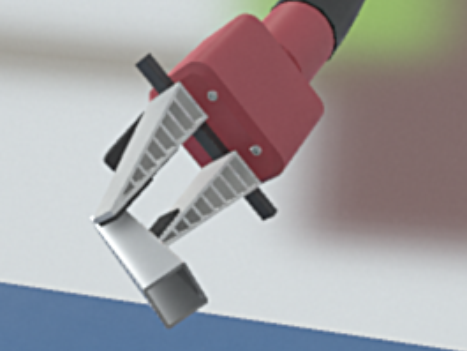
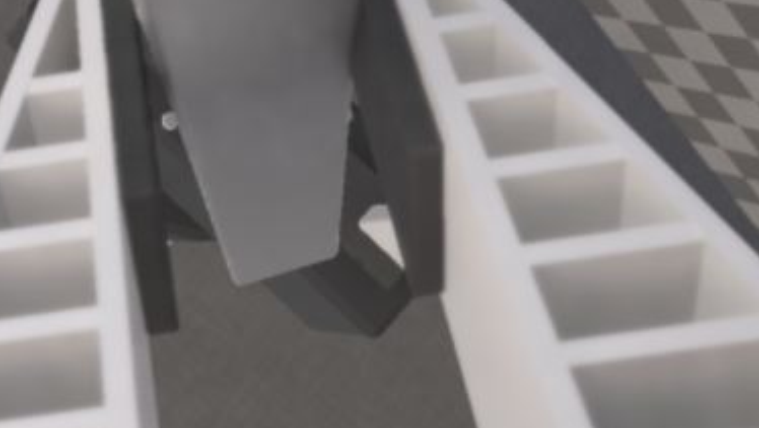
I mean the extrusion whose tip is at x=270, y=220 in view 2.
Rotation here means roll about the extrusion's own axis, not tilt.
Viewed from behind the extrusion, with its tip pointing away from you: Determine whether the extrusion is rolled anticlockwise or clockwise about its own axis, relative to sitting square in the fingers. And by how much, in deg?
Anticlockwise, 9 degrees
